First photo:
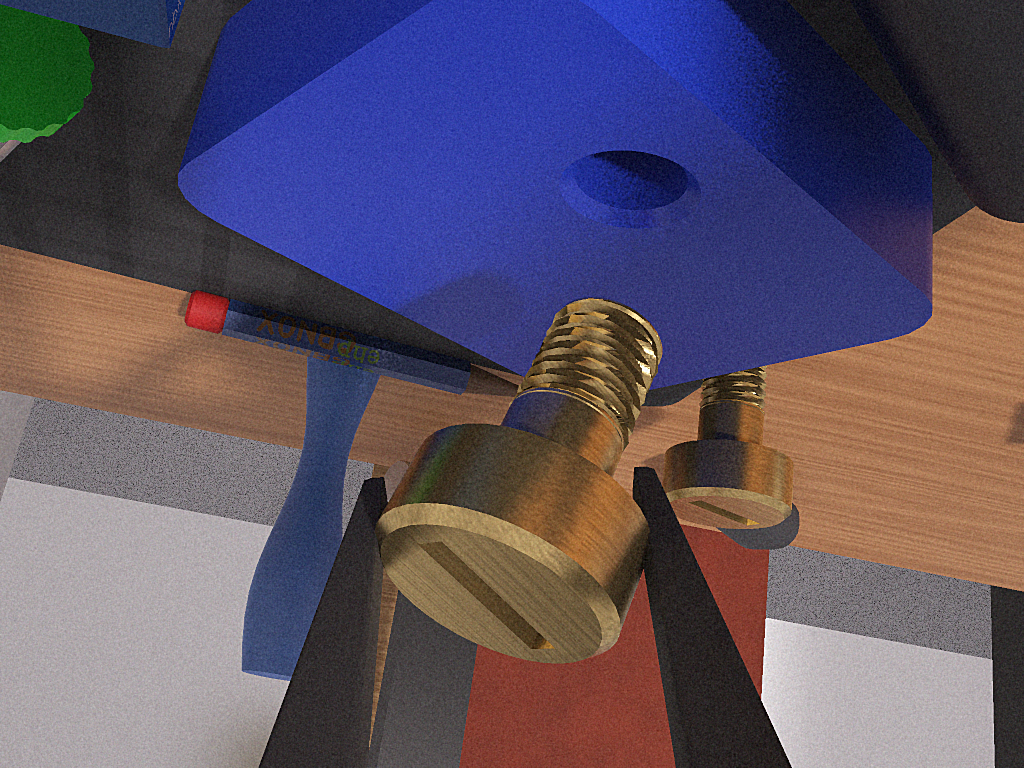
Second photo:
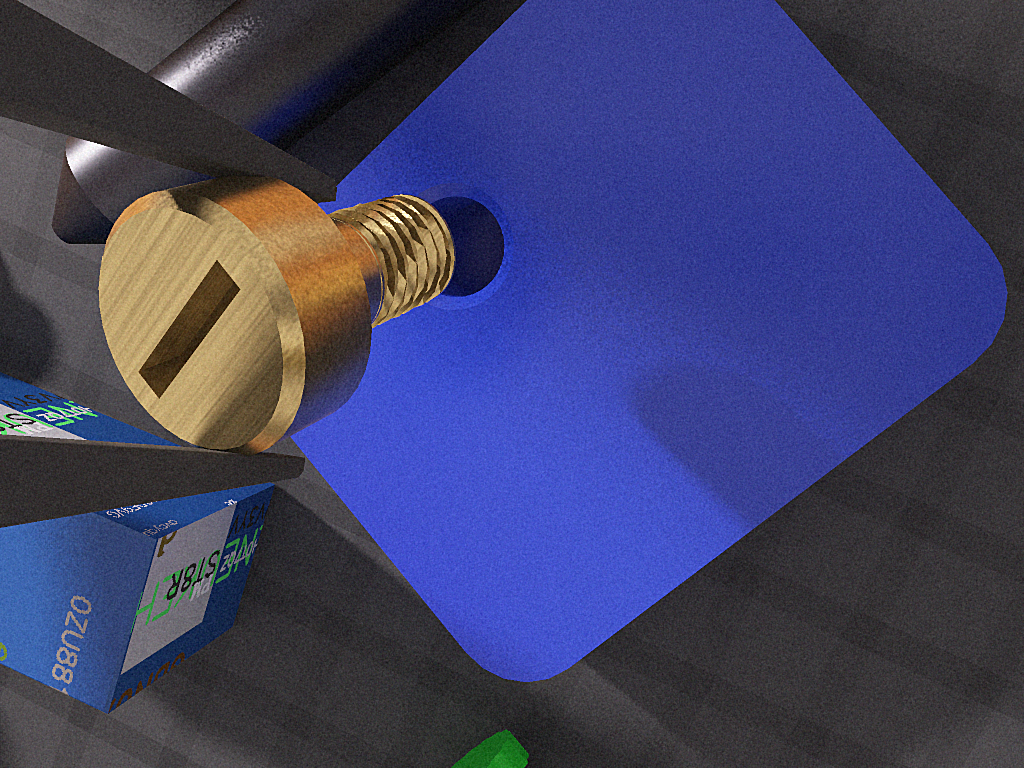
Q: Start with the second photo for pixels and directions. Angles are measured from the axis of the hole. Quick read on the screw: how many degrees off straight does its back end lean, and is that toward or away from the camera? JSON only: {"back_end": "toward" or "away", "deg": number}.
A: {"back_end": "away", "deg": 17}
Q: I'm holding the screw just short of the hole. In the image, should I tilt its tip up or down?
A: Down
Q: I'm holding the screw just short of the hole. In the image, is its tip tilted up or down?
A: Up
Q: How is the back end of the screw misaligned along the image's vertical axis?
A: Tilted down
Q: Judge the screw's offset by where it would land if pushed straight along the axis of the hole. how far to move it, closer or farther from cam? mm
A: farther, 0.7 mm
